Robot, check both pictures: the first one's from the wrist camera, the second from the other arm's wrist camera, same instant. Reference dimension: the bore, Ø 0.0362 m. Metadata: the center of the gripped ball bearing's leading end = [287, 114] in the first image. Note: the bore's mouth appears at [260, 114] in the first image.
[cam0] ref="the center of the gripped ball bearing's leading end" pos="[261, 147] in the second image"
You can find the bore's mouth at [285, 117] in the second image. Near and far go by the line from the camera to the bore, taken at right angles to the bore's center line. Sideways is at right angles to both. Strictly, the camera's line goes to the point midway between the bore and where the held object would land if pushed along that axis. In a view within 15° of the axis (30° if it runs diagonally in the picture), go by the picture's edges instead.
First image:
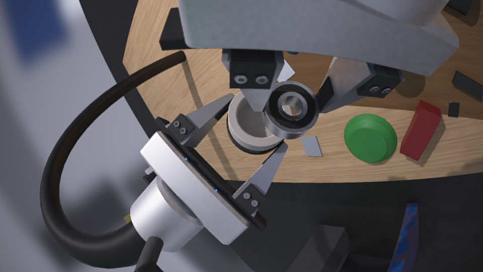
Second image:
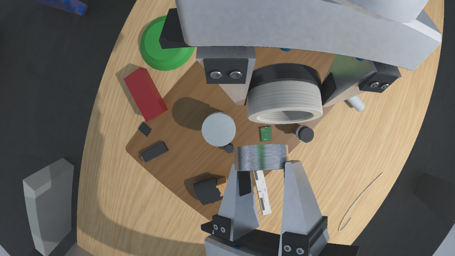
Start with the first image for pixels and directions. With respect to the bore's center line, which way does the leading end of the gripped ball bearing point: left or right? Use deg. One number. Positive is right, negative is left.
+2
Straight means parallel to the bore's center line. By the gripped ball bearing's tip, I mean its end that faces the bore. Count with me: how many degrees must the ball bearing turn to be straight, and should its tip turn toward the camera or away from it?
2 degrees, toward the camera.
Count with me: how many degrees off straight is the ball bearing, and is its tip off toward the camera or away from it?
2 degrees, away from the camera.
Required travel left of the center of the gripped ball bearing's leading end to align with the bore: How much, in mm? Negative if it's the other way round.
+16.9
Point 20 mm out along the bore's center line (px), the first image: [264, 103]
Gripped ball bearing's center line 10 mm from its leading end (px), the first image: [291, 108]
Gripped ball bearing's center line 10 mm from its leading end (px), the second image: [261, 162]
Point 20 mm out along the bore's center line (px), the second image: [286, 147]
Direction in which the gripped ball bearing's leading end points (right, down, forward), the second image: [-0.02, -0.98, 0.19]
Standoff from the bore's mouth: 18.9 mm
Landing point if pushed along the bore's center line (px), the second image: [260, 119]
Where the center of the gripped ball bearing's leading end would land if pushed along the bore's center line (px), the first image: [281, 123]
